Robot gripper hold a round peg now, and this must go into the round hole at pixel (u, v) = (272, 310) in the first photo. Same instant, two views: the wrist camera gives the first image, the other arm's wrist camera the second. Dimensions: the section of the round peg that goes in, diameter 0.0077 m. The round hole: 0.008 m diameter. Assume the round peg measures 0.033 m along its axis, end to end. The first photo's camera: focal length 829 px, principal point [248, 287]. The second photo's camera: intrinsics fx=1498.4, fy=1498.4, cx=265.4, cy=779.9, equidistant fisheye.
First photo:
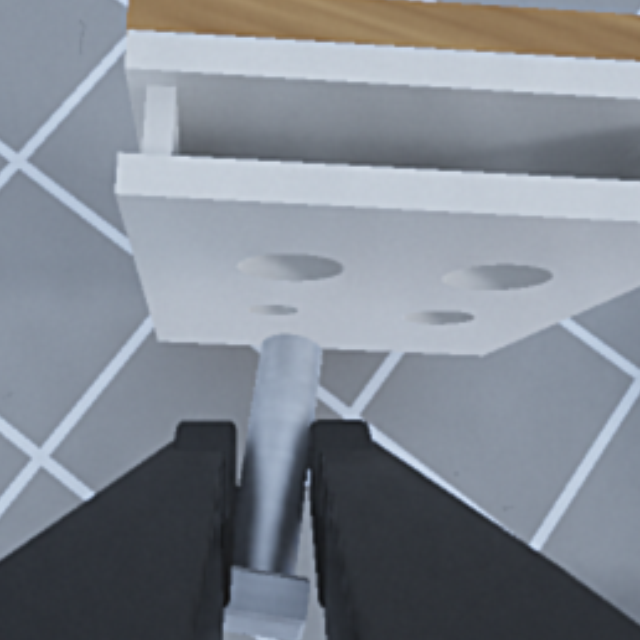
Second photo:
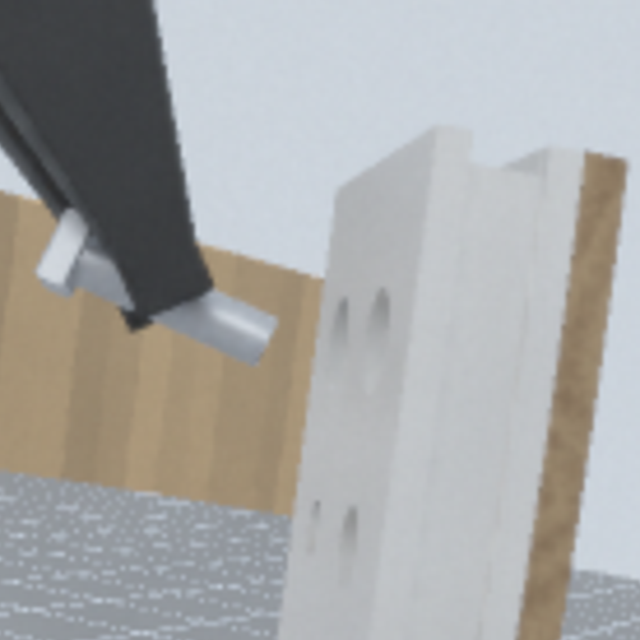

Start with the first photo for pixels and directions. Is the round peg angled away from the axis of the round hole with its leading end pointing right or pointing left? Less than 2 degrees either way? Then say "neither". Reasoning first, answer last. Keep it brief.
Leading end at [291, 349]
30 mm back along its center line: [257, 595]
If it were straight, that would be at [285, 601]
The difference has a component of 28.5 px left
At about 8.92 px/mm, that's 28.5 / 8.92 = 3.2 mm
Its tail end leans asin(3.2 / 30) = 6° that way, so its leading end points right
Final answer: right

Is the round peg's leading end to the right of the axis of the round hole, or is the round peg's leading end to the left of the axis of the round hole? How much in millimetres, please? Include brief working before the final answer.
Leading end at [291, 349], round hole at [272, 310]
Gap along the axis ≈ 10.2 mm
Pushed straight in, it lands at [293, 271]
Its miss has a component of 19.5 px right
Scale that way ≈ 6.97 px/mm
Offset = 19.5 / 6.97 = 2.8 mm
Final answer: right, 2.8 mm

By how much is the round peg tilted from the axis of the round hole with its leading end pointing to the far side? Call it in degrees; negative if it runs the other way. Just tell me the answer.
19

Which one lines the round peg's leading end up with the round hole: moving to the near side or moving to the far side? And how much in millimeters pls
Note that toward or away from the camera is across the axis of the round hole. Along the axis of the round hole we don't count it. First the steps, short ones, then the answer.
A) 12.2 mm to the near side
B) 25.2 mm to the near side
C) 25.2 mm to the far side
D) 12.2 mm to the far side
The first photo: leading end at [291, 349], round hole at [272, 310]
The second photo: leading end at [266, 343], round hole at [313, 527]
Let g be the gap along the axis, d the offset away from the first photo's camera, and s the offset to the right in the first photo
s ≈ 2.8 mm
In the first photo it looks 4.8 mm out along the axis: 0.98 g + 0.2 d = 4.8
In the second photo it looks -25.2 mm across the axis (down is positive): 1.0 d - 0.01 s = -25.2
Solving: g = 10.0 mm, d = -25.2 mm
Final answer: C
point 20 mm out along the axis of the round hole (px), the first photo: [269, 438]
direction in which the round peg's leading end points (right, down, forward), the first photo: [0.15, -0.84, 0.53]
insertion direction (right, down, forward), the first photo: [0.04, -0.97, 0.23]
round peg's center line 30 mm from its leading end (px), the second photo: [74, 256]
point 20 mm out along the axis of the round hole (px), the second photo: [175, 511]
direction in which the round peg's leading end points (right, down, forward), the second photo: [0.90, 0.42, 0.10]
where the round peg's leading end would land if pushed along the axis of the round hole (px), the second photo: [337, 352]
